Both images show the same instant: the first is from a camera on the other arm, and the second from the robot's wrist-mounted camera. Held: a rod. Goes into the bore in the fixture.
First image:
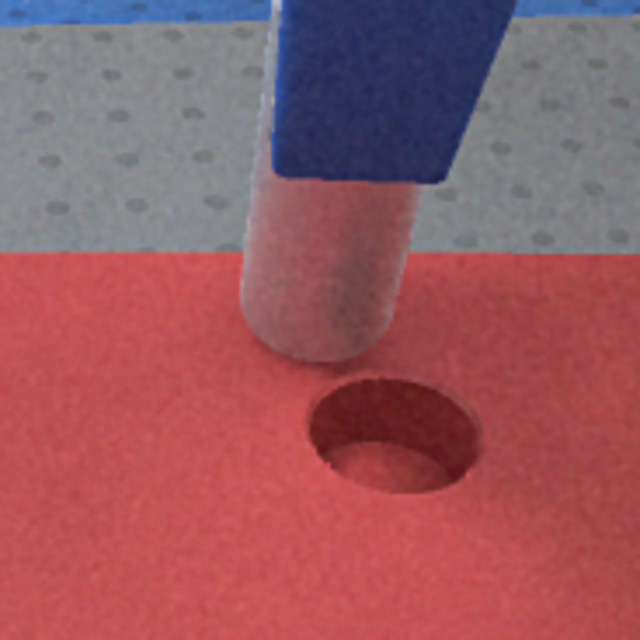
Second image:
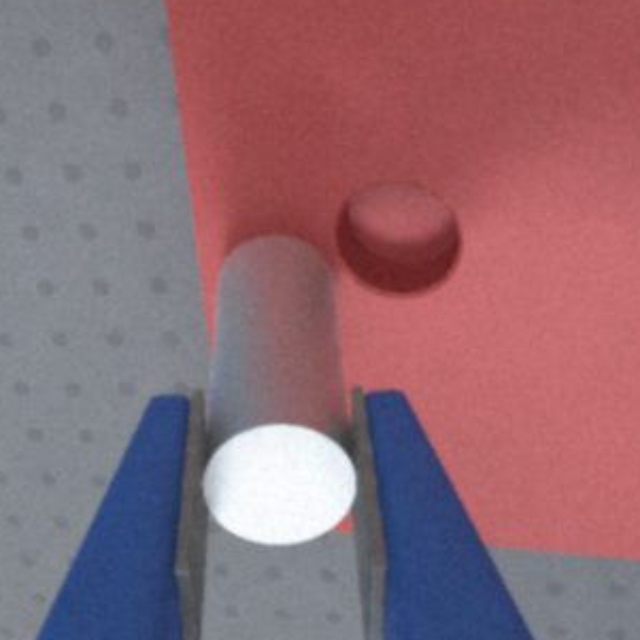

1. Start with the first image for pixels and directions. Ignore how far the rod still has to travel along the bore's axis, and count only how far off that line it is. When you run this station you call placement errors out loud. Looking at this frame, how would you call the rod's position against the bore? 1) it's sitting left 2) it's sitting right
1
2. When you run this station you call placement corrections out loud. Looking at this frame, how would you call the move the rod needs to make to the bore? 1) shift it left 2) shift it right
2
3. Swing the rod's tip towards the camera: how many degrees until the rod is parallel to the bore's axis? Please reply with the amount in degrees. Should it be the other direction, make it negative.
14
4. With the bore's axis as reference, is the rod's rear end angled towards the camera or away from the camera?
towards
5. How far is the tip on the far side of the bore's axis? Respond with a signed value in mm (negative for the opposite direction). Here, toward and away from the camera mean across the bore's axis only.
17
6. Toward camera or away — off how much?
17 mm away from the camera.
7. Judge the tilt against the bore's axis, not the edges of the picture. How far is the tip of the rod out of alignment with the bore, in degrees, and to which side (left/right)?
2 degrees, left
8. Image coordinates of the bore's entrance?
(395, 429)
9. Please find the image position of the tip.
(316, 298)
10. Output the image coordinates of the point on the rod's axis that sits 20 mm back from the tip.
(335, 192)
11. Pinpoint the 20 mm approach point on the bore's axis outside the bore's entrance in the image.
(420, 296)
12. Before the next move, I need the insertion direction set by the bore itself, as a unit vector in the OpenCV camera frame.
[-0.07, 0.71, 0.70]
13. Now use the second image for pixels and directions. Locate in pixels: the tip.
(275, 286)
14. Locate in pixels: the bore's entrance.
(396, 241)
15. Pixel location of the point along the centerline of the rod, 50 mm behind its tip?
(279, 485)
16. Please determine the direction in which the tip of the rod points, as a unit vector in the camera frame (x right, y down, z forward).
[-0.02, -0.50, 0.87]
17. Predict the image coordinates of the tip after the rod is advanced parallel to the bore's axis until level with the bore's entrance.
(280, 275)
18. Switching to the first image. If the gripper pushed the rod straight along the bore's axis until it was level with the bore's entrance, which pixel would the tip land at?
(313, 322)
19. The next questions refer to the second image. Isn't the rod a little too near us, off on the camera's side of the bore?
No
